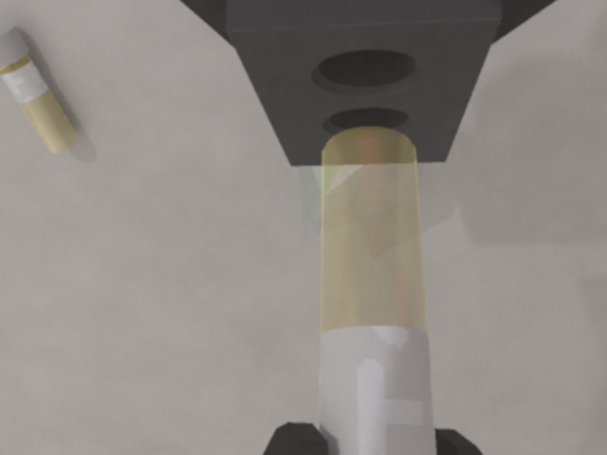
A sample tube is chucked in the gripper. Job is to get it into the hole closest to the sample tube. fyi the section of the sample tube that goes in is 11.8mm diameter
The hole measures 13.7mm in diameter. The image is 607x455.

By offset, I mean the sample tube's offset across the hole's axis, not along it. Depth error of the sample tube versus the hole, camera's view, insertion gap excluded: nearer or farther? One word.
nearer

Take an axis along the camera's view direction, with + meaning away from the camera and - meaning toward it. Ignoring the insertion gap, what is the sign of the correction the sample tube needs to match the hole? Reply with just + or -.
+

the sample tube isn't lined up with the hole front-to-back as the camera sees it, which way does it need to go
back, away from the camera

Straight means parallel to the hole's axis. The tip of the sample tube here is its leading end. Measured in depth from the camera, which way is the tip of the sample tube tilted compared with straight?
Away from the camera

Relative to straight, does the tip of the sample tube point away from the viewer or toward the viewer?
away
